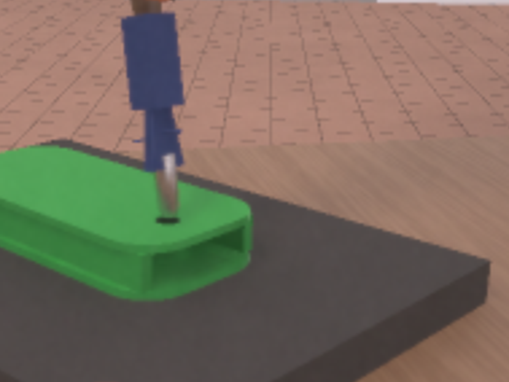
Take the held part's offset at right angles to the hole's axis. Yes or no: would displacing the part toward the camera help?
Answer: No
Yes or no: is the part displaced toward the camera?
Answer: Yes
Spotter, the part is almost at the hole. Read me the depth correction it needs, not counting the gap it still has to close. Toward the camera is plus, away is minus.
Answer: -4.1 mm
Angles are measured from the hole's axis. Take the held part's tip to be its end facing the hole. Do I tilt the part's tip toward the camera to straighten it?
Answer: No.
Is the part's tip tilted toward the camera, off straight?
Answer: Yes.
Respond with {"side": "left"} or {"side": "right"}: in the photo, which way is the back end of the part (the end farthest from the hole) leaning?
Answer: {"side": "left"}
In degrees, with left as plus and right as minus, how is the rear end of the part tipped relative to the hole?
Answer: +7°
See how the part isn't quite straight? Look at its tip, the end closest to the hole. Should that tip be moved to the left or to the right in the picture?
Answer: Left
